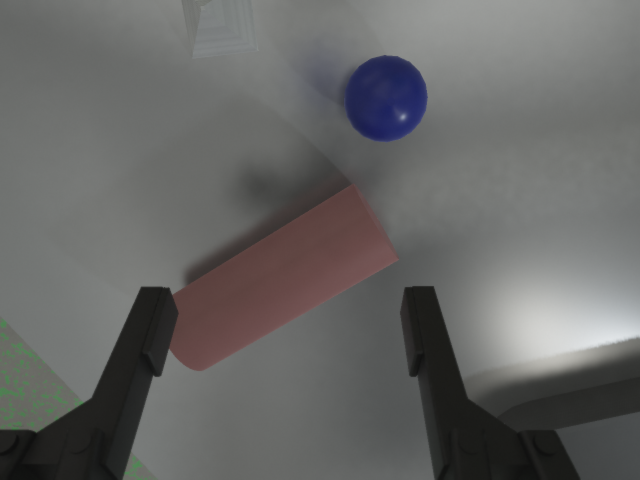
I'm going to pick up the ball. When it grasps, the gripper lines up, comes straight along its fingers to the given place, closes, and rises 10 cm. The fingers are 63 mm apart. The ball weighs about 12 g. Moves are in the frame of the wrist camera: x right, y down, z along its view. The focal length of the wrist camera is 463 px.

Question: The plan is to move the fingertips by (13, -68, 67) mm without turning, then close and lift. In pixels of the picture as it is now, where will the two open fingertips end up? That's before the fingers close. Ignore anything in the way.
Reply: (255, 117) and (405, 117)

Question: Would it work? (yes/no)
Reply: no

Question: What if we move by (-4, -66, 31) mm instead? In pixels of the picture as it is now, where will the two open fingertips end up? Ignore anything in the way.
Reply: (191, 95) and (374, 94)

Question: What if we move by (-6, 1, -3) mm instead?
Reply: (146, 303) and (380, 302)

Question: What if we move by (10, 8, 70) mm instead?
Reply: (248, 298) and (395, 297)

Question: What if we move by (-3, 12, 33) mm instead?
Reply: (196, 321) and (376, 321)

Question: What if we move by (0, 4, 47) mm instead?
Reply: (213, 295) and (379, 294)

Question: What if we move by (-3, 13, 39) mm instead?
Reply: (199, 321) and (373, 321)

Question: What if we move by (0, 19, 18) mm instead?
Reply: (192, 351) and (391, 351)

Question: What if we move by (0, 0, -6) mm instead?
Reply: (167, 302) and (406, 302)
